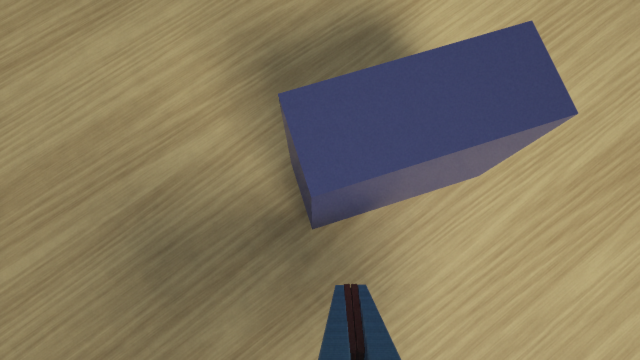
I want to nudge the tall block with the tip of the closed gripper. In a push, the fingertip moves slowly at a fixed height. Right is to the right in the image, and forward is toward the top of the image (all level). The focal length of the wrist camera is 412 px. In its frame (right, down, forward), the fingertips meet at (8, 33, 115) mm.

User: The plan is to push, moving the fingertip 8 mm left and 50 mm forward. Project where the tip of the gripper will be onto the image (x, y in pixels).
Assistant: (321, 126)

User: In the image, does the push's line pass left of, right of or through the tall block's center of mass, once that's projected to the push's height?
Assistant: Left of it

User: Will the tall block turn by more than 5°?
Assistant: Yes.

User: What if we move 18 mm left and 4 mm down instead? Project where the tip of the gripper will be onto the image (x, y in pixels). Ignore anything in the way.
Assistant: (286, 295)

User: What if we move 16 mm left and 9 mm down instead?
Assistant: (293, 295)
